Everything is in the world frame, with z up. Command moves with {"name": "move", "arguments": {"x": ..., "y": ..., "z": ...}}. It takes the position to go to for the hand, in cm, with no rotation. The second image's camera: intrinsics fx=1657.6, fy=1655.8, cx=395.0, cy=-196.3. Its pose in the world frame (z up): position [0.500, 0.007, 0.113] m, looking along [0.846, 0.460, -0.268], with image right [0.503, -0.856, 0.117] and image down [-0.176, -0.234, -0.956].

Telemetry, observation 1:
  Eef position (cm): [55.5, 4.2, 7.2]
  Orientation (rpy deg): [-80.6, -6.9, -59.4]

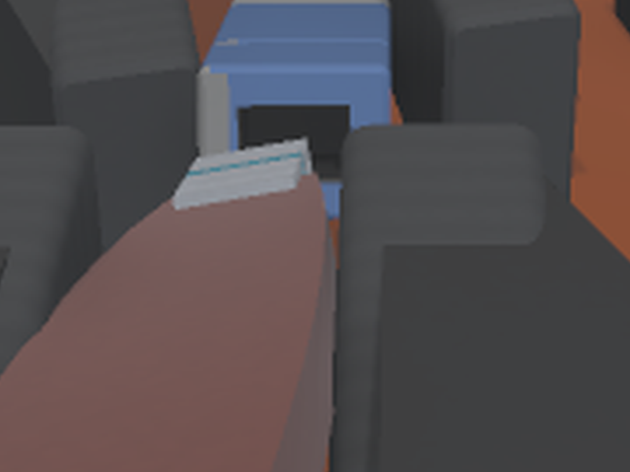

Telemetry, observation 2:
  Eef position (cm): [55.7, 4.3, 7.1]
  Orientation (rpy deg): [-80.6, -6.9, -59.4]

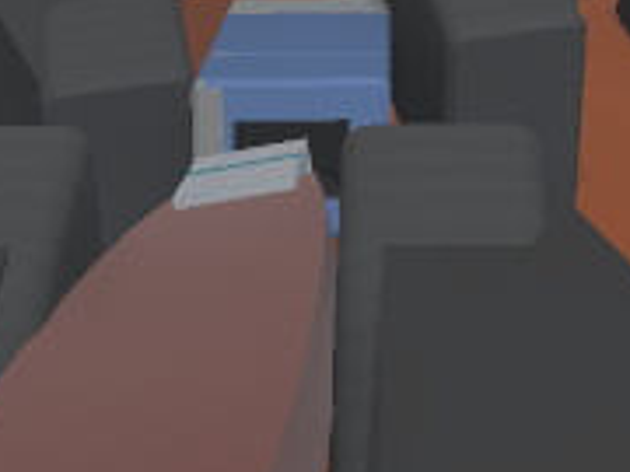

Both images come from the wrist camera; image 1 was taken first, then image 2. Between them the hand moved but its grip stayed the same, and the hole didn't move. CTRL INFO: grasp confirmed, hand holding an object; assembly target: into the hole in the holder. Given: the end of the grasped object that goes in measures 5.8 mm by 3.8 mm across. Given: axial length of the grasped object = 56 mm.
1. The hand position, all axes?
[55.7, 4.3, 7.1]

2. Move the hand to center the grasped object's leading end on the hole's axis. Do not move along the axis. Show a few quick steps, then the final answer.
Now at [55.7, 4.3, 7.1]
Move by [0.1, -0.1, -0.1]
x: 55.7 + 0.1 = 55.8
y: 4.3 - 0.1 = 4.2
z: 7.1 - 0.1 = 7.0
Answer: {"name": "move", "arguments": {"x": 55.8, "y": 4.2, "z": 7.0}}

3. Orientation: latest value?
[-80.6, -6.9, -59.4]

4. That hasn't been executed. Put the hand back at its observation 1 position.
{"name": "move", "arguments": {"x": 55.5, "y": 4.2, "z": 7.2}}
